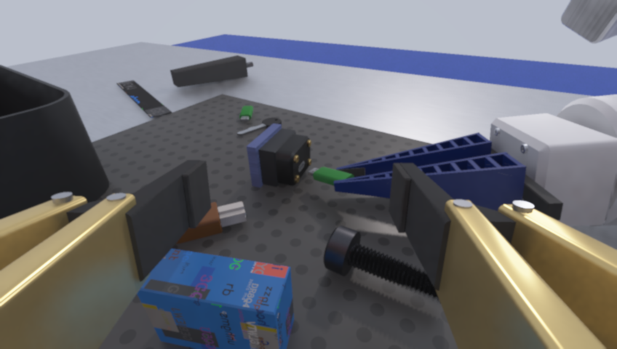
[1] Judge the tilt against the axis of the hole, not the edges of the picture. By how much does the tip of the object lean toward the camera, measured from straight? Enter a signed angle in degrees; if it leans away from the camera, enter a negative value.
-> -25.7°

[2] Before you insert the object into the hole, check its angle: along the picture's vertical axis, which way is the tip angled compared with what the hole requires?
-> Up

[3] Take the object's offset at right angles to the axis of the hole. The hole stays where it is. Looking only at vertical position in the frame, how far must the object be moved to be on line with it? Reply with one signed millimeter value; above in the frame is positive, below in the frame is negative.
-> +2.1 mm

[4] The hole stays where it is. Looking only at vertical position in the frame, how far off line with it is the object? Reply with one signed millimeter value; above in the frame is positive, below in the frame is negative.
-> -2.1 mm
